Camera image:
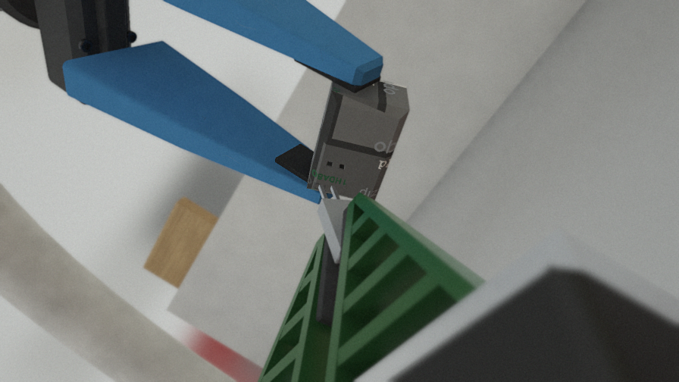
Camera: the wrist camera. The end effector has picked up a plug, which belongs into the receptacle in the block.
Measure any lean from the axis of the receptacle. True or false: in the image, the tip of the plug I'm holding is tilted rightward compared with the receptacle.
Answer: False

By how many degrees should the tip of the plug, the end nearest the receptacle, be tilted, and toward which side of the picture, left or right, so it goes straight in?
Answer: 19° to the right

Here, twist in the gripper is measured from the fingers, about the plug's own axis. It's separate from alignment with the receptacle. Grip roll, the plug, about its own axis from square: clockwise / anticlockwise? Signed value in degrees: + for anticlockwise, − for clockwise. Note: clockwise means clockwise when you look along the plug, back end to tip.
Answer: 13

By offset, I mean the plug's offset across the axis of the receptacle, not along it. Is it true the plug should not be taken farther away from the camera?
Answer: Yes

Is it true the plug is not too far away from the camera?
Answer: No

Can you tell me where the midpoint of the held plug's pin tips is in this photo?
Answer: (326, 186)

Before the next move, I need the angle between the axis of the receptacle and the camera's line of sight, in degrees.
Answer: 35 degrees

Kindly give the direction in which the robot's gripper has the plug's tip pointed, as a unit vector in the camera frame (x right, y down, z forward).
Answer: [-0.27, -0.63, 0.73]

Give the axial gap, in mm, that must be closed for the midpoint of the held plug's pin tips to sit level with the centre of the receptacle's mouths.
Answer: 7 mm

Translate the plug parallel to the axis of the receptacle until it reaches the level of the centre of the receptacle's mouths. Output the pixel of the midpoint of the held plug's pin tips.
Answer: (328, 172)
